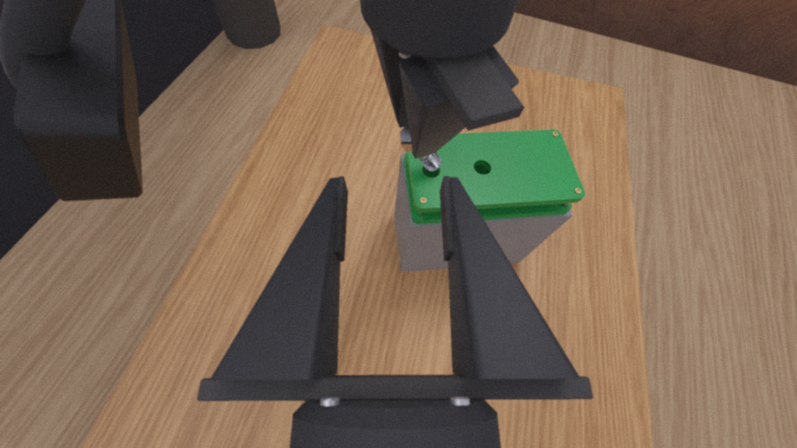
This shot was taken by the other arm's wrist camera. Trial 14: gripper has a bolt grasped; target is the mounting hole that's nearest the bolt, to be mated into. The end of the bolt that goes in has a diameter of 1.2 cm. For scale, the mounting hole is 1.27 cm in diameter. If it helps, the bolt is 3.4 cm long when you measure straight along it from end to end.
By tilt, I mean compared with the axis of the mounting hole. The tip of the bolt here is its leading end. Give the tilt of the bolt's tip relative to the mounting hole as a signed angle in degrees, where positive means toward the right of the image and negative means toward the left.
+31°
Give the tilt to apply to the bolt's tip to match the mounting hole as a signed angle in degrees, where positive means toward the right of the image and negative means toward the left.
-31°
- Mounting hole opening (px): (431, 170)
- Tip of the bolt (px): (433, 164)
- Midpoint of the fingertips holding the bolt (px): (415, 137)
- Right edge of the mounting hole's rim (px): (440, 172)
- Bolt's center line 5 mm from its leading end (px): (431, 160)
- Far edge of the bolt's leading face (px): (435, 157)
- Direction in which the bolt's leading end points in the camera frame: [0.47, 0.48, 0.74]
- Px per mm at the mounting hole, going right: 1.4
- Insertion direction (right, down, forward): [-0.05, 0.45, 0.89]
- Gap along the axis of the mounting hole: 0.58 cm
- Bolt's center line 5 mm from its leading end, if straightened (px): (435, 160)
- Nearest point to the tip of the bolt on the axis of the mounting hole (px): (432, 165)
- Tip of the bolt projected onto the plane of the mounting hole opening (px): (432, 169)
